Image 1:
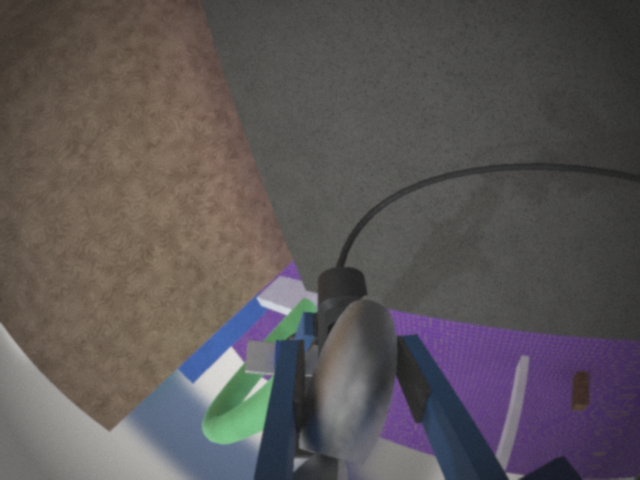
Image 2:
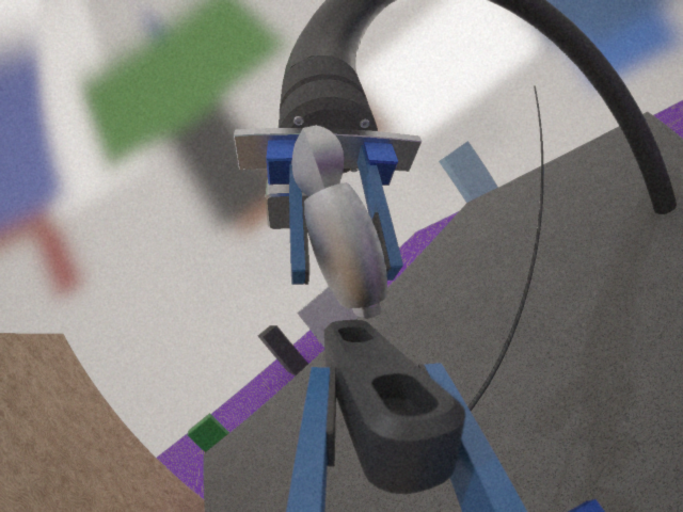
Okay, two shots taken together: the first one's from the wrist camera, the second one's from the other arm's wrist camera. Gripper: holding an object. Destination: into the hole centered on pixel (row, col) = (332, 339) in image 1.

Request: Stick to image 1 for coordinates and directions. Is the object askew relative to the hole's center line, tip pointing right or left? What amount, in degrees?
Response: Right, 18.3°

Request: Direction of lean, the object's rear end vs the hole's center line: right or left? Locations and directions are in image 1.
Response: Left

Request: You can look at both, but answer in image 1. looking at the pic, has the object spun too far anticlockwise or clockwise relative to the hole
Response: anticlockwise

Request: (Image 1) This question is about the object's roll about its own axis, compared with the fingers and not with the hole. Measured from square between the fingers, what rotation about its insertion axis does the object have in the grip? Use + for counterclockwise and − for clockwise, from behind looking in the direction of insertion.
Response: 11.0°

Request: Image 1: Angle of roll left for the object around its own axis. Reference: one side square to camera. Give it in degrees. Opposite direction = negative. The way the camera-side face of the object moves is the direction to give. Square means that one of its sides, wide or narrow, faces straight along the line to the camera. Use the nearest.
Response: 8.5

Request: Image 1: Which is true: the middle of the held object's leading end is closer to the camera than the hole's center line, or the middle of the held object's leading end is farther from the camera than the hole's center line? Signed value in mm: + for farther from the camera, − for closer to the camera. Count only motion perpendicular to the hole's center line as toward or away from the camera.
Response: -18.2

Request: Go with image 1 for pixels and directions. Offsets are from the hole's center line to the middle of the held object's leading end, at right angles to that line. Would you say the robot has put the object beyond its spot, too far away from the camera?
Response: No
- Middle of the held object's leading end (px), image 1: (372,308)
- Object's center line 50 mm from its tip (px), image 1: (332,456)
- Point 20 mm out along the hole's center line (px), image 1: (342,378)
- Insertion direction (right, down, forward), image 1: [-0.02, -0.67, 0.75]
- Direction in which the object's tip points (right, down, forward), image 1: [0.30, -0.65, 0.70]
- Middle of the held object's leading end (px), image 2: (367,312)
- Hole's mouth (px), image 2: (354,333)
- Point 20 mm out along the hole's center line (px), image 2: (353,273)
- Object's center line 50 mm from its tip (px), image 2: (326,194)
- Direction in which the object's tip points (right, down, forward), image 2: [0.33, 0.94, 0.09]
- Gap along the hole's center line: 2.1 mm
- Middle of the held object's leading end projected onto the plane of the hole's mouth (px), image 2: (367,317)
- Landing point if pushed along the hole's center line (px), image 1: (371,303)

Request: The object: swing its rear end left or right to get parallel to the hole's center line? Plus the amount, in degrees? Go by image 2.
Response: Right, 17.5°

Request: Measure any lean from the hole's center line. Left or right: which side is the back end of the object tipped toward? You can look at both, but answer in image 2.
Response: Left

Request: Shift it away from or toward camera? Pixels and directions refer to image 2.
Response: Toward

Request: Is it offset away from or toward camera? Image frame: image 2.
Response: Away
